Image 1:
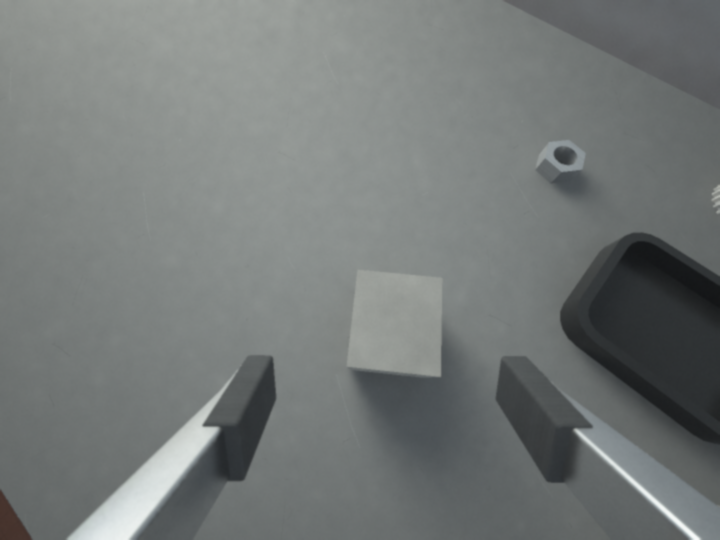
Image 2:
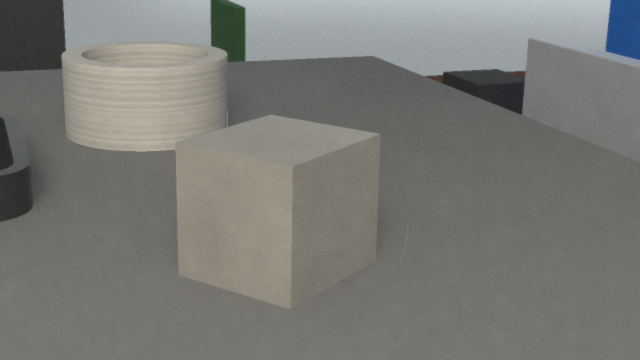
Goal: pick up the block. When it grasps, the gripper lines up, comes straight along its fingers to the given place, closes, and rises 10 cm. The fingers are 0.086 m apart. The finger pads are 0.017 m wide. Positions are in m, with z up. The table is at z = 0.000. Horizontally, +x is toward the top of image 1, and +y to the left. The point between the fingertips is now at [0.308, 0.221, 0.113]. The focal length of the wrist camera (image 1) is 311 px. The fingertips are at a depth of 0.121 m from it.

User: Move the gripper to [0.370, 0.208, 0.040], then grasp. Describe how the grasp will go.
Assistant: It's held firmly, and lifts cleanly.

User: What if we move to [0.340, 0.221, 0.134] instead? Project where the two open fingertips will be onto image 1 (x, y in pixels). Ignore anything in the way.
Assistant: [268, 283] and [507, 283]

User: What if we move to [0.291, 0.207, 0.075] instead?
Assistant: [320, 416] and [498, 417]

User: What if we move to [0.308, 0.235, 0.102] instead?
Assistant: [249, 378] and [453, 378]

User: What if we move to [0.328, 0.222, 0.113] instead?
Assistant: [276, 327] and [487, 328]

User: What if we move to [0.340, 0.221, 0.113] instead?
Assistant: [282, 297] and [486, 297]

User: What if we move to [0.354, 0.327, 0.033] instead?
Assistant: [156, 306] and [282, 307]

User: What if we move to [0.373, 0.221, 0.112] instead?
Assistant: [288, 229] and [475, 229]

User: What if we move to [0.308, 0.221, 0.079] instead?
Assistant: [293, 378] and [468, 379]
